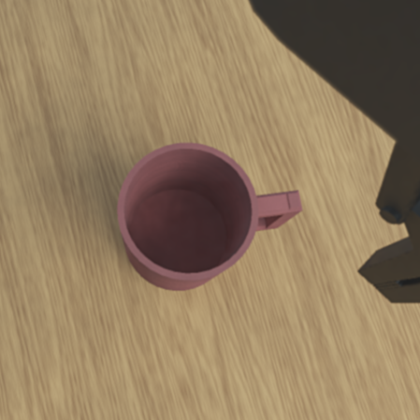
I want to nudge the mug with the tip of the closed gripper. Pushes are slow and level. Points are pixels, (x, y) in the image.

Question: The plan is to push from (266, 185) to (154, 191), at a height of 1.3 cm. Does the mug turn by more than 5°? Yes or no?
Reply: Yes
